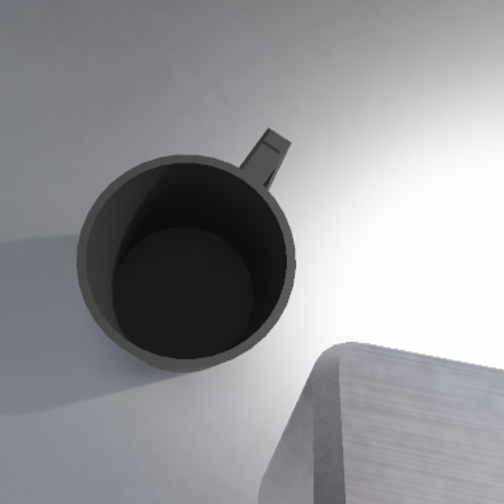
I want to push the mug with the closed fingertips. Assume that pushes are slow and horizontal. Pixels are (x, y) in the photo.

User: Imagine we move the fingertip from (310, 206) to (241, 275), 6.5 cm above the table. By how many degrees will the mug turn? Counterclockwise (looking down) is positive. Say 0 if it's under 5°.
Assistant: -20
